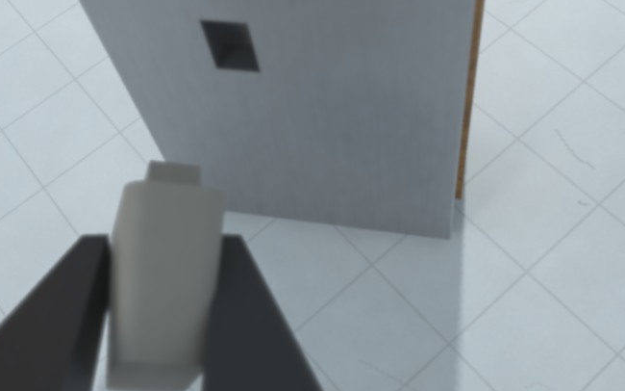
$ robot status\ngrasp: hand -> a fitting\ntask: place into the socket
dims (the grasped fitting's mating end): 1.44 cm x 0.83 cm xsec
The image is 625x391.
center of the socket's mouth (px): (231, 47)
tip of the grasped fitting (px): (168, 180)
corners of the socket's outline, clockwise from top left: (198, 19), (247, 22), (261, 72), (216, 68)
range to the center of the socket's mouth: 14.4 cm
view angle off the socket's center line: 55.9°
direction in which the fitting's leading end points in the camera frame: [0.00, -0.86, 0.50]
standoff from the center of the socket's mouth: 28.0 mm
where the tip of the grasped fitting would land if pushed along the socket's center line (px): (209, 45)
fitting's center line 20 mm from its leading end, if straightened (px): (133, 296)
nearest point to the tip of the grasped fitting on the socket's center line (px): (191, 182)
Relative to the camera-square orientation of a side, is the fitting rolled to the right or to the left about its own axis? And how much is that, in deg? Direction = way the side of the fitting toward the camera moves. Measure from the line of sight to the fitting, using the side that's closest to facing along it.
6.9° right
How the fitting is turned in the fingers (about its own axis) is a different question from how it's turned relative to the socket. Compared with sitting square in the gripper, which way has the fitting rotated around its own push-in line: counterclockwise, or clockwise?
It has rotated clockwise, by 15.8 degrees.
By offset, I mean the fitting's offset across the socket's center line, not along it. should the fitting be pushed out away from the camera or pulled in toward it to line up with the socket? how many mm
pulled in toward the camera, 1.7 mm
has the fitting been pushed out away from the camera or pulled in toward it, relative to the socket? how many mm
pushed out away from the camera, 1.7 mm
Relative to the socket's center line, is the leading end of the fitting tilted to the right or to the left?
left
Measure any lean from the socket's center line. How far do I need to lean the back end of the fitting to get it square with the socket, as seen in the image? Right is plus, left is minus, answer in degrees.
-11.3°
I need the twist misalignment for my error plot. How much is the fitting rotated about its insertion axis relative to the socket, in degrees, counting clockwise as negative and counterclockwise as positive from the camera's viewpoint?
-24.0°
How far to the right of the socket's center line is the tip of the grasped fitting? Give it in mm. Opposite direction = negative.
-3.8
